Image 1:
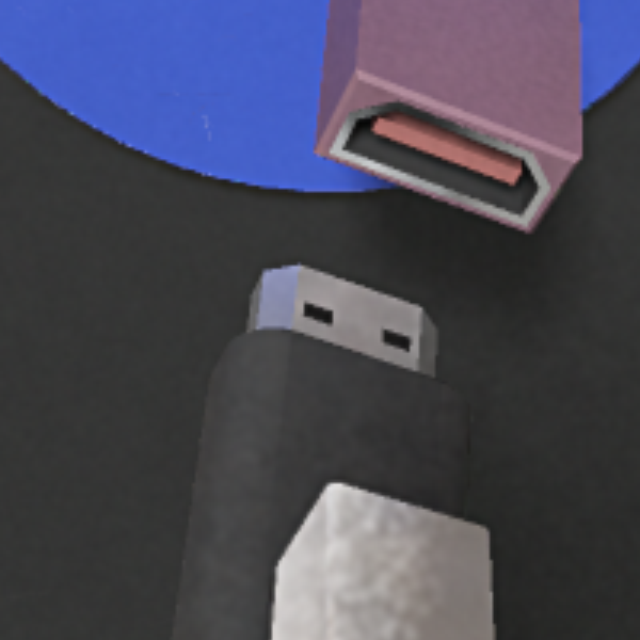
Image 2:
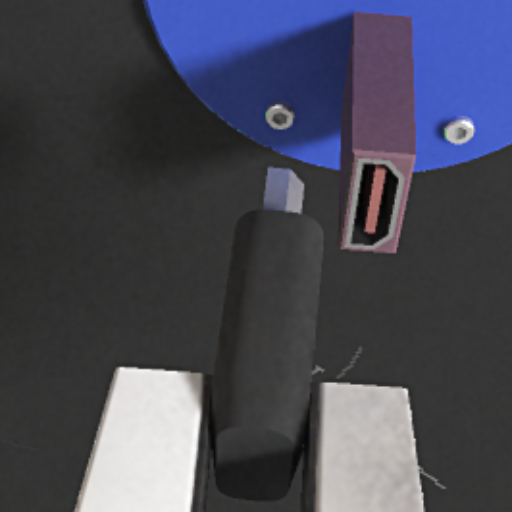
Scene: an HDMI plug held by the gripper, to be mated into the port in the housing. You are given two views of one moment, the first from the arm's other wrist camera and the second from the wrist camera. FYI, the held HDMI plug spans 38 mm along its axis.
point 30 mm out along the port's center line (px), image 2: (375, 393)
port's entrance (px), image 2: (375, 206)
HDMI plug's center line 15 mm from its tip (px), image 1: (334, 460)
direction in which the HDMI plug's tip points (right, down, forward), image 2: [0.07, -0.84, 0.54]
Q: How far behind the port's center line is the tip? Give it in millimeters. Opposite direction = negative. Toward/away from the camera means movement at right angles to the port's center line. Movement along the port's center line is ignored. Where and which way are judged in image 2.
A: -3.2
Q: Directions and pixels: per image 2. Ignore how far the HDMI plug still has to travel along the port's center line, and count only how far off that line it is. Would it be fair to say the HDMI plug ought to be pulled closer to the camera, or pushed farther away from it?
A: pushed
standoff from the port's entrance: 4.4 mm
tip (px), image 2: (283, 210)
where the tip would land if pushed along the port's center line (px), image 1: (353, 261)
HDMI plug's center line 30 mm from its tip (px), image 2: (260, 404)
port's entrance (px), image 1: (447, 159)
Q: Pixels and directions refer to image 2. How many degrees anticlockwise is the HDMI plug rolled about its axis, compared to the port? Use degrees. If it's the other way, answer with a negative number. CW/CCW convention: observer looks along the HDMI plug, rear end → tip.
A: 0
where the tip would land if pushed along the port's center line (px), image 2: (285, 185)
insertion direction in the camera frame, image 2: [0.04, -0.84, 0.54]
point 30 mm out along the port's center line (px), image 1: (433, 483)
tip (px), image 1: (350, 302)
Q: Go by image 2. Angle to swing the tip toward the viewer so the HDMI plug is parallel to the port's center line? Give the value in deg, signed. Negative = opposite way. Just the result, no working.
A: 0
